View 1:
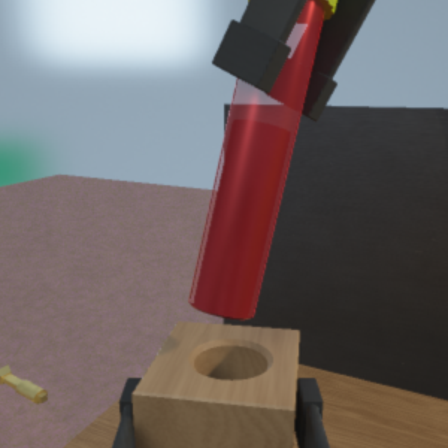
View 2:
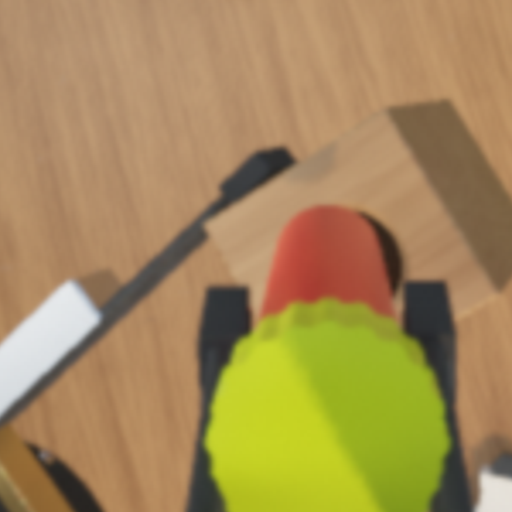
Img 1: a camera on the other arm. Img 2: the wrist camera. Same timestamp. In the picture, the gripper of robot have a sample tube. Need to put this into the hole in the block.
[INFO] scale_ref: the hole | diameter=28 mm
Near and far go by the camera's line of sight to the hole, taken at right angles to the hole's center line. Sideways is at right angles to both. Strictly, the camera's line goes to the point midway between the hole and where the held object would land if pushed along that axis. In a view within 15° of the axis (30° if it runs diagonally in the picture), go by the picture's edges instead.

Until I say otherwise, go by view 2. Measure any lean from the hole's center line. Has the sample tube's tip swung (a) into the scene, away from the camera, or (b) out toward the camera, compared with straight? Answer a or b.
a
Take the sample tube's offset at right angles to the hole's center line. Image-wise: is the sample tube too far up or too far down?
Too far up
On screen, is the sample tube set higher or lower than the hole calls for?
higher
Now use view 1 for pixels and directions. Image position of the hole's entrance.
[230, 357]
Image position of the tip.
[220, 310]
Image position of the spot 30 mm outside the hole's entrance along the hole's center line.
[231, 283]
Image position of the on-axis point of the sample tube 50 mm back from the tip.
[250, 177]
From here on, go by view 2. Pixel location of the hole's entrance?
[347, 266]
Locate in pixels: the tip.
[327, 256]
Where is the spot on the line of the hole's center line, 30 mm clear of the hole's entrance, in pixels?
[311, 288]
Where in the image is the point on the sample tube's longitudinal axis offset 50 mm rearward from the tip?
[327, 306]
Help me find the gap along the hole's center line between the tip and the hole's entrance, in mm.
18 mm
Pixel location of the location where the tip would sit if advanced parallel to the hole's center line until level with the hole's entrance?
[347, 244]
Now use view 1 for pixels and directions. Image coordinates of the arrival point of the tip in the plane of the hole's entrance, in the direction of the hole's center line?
[220, 353]
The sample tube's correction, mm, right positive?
4 mm
